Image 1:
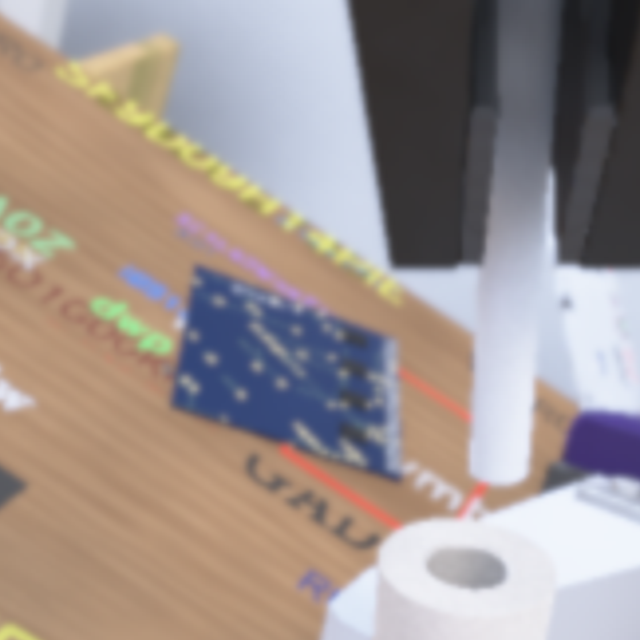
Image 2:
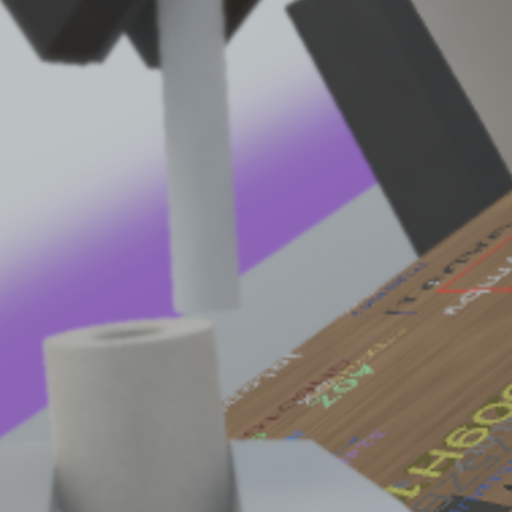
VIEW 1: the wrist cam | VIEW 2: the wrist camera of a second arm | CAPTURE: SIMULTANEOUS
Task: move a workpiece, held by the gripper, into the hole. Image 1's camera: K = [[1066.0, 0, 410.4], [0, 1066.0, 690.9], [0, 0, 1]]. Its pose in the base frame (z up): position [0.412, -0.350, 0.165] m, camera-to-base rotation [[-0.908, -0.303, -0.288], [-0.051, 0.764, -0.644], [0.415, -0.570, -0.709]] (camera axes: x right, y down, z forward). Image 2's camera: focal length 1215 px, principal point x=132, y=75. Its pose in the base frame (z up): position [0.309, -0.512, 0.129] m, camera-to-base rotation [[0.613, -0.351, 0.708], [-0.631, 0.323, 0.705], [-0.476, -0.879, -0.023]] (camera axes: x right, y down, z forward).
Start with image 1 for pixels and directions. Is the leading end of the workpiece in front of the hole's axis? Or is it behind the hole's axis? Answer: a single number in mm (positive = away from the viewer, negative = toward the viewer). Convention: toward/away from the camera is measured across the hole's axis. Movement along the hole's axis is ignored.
14
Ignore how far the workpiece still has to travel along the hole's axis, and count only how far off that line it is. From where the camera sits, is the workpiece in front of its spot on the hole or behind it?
behind
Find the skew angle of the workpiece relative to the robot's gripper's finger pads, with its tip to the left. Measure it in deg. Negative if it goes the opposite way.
0
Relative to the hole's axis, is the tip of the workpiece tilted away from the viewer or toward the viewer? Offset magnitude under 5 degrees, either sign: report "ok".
ok
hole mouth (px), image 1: x=468, y=564
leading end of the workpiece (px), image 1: x=498, y=470
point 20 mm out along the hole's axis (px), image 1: x=498, y=349
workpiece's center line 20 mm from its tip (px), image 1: x=510, y=263
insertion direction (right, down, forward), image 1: [-0.09, 0.78, 0.62]
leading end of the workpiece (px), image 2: x=207, y=310
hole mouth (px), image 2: x=128, y=332
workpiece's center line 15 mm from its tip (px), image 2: x=197, y=136
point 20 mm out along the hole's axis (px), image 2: x=106, y=124
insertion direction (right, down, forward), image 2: [0.11, 0.99, -0.08]
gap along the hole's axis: 3 mm
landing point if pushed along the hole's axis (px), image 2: x=211, y=341
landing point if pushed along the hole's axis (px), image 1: x=494, y=494
